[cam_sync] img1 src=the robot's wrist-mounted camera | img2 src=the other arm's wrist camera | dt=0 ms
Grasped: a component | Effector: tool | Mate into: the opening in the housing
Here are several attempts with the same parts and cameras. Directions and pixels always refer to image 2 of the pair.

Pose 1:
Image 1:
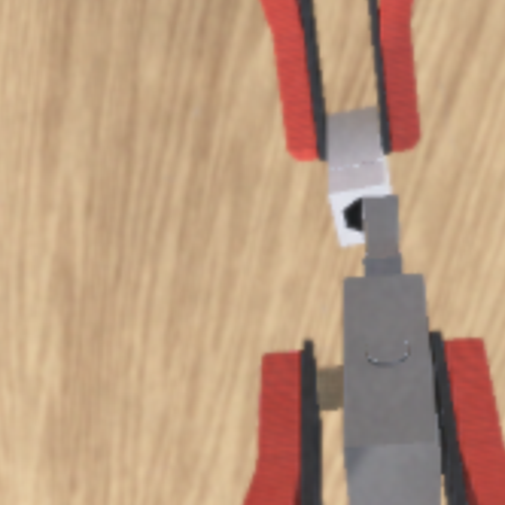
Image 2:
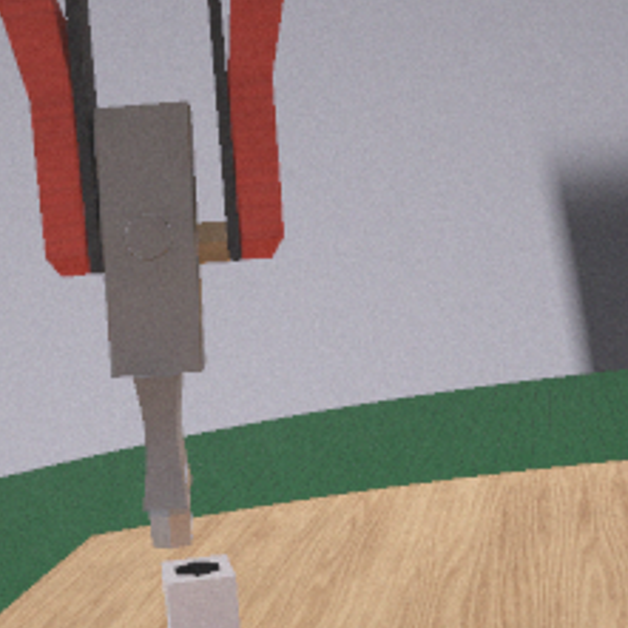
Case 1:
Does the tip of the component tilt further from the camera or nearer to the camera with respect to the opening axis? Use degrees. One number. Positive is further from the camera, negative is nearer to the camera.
-1
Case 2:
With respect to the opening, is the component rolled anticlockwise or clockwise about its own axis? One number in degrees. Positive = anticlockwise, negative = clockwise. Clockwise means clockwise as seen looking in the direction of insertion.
-7
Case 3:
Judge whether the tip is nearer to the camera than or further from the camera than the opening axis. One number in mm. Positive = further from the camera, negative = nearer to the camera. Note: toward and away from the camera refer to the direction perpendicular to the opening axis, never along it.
-0.7
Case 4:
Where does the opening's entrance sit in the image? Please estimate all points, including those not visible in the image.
[197, 568]

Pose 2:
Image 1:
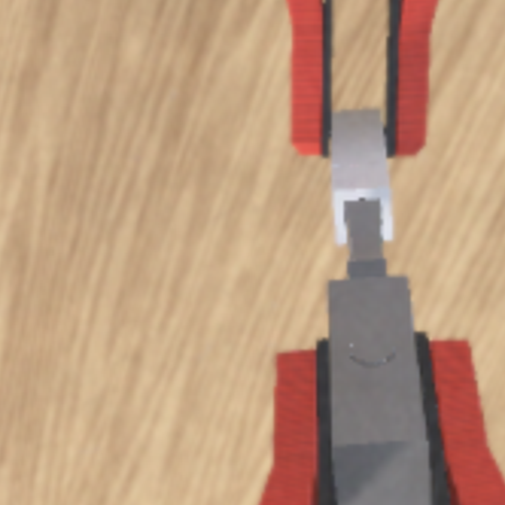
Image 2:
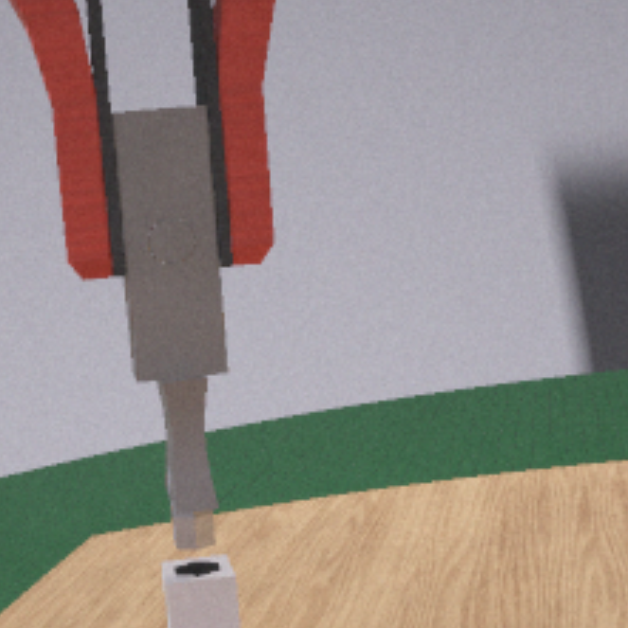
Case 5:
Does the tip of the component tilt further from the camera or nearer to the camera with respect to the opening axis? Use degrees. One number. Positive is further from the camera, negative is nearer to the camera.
0
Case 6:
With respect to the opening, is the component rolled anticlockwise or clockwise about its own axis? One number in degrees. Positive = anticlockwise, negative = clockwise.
0
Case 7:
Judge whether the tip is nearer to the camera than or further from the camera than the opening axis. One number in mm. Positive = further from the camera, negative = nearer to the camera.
0.0
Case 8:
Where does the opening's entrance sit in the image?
[197, 568]

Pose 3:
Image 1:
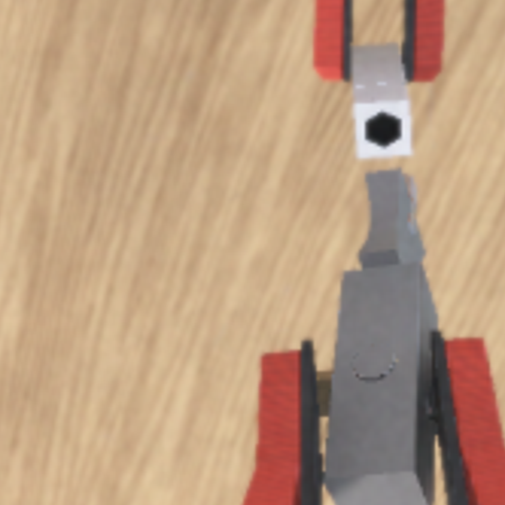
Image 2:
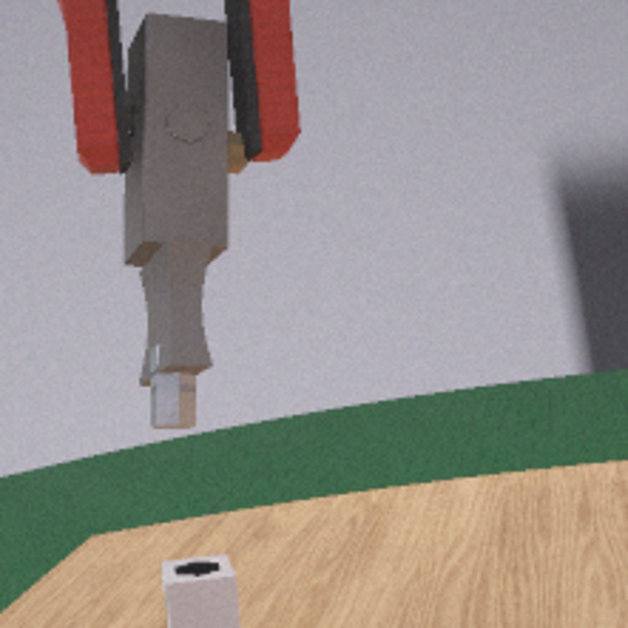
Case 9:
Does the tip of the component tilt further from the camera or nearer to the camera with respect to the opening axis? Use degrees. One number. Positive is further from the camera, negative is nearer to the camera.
-16
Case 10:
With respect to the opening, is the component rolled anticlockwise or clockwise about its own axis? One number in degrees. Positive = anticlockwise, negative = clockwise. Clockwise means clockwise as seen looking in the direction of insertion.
10
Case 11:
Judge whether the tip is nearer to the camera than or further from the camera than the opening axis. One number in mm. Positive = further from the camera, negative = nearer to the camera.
0.5
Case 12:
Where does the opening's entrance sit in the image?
[197, 568]

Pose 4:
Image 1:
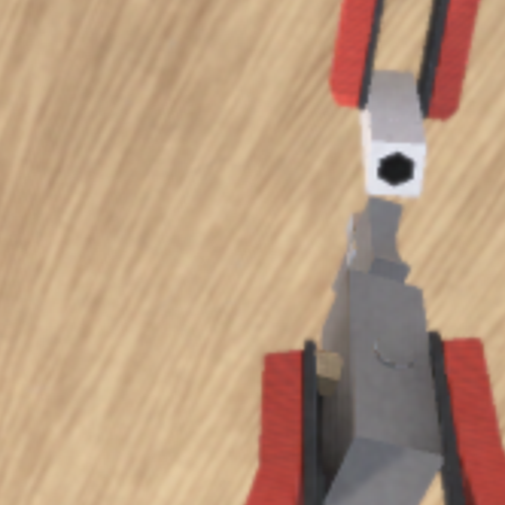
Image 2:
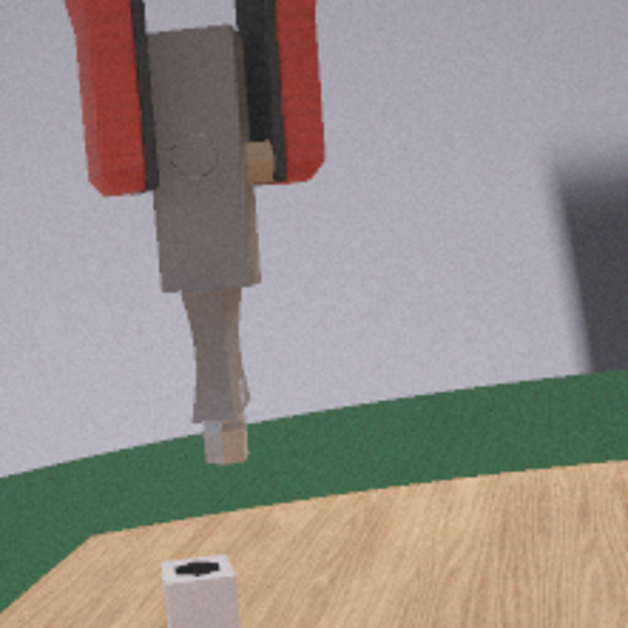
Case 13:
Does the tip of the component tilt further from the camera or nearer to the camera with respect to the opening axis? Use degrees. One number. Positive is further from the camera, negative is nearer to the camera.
0
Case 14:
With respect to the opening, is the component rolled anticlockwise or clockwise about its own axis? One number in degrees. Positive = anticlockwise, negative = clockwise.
-15
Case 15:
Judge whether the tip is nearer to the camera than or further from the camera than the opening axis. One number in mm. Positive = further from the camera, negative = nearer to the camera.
2.4
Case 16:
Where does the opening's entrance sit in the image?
[197, 568]
